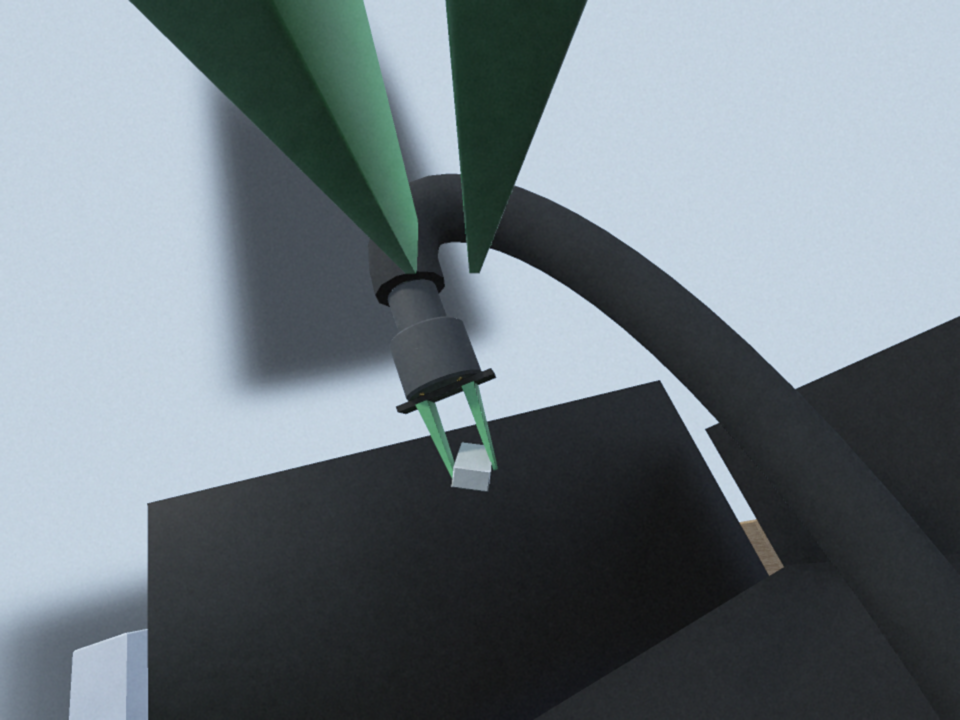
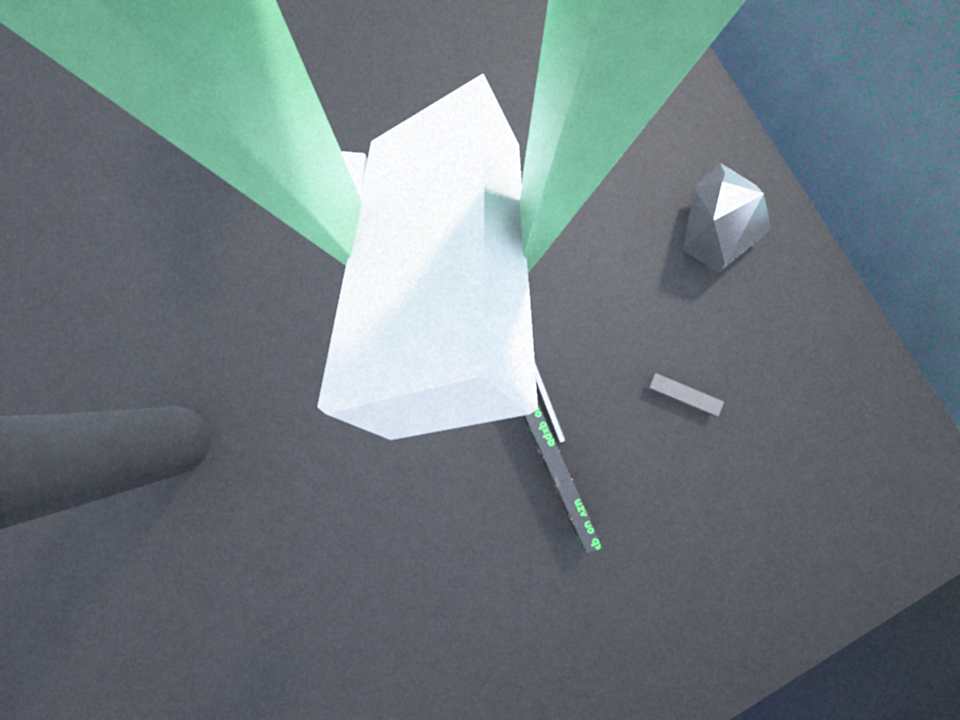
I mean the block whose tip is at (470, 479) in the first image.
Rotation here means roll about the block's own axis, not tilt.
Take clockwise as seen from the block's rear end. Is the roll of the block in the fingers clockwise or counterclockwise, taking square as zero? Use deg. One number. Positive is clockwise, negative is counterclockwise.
-29.0

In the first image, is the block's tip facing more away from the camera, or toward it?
Toward
